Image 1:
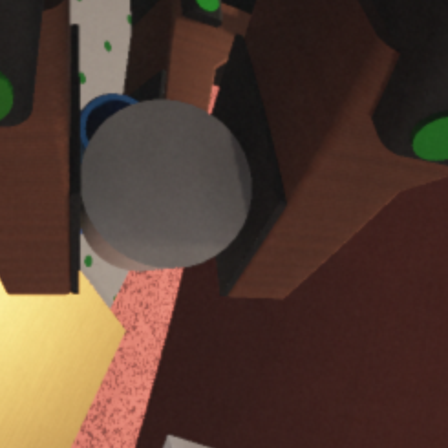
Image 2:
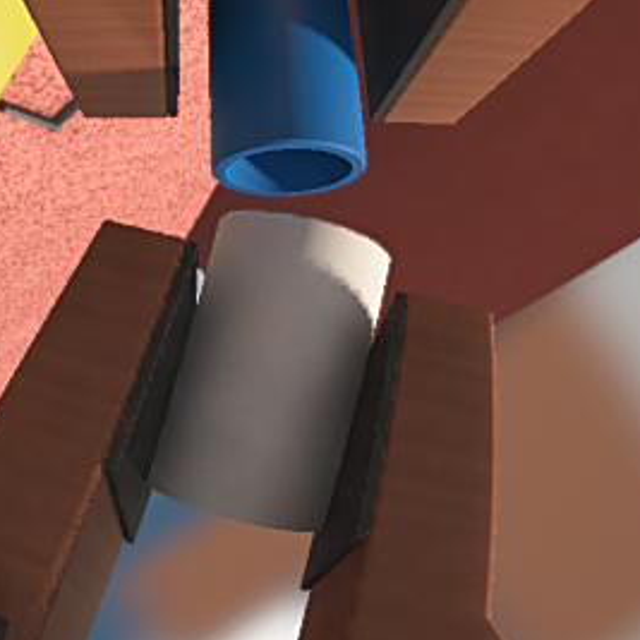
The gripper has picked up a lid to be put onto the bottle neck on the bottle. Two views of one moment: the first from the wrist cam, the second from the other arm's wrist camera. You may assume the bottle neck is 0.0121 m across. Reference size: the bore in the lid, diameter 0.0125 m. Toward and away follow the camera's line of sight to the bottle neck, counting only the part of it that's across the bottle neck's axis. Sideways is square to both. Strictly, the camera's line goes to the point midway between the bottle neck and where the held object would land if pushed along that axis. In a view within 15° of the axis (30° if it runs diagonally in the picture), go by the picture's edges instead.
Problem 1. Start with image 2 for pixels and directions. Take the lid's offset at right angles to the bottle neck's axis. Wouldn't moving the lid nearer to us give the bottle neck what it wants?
Yes
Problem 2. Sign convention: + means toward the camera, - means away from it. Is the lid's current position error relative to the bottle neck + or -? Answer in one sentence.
The error is -.
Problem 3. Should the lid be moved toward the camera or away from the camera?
toward the camera
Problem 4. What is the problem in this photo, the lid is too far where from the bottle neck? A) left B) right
B
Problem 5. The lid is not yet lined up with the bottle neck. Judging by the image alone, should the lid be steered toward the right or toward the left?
Toward the left
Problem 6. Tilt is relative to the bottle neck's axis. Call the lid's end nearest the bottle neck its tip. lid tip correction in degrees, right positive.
-15.7
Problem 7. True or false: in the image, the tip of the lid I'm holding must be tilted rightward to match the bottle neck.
False
